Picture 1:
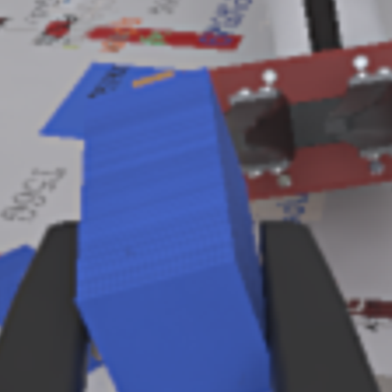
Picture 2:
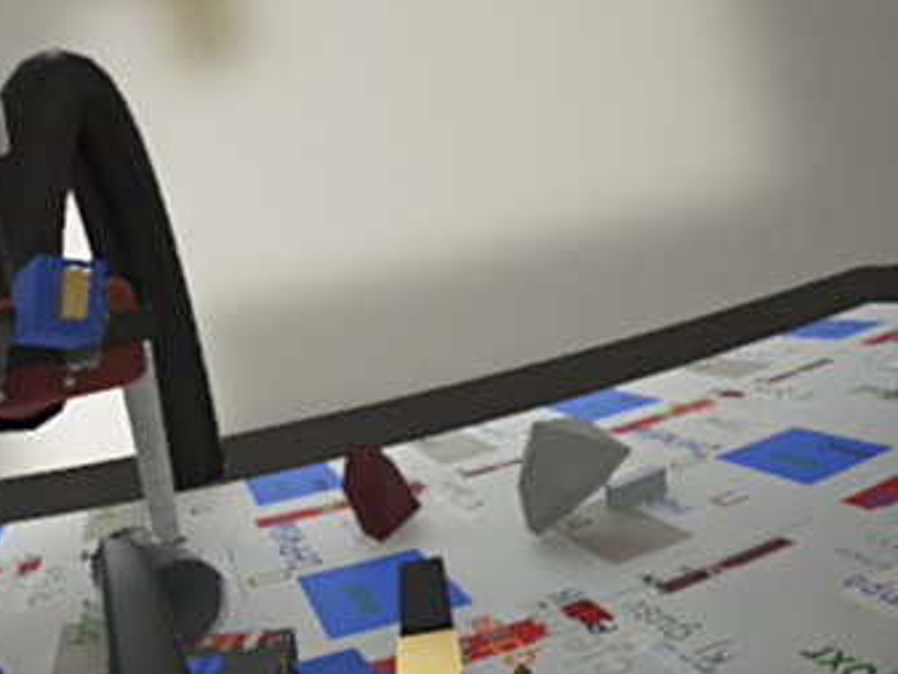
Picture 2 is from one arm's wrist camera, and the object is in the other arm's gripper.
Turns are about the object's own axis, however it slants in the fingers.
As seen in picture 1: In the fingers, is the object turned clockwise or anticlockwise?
anticlockwise
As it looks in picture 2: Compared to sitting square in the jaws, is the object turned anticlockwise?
no
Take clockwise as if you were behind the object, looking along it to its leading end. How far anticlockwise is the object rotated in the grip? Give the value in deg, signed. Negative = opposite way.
17.0
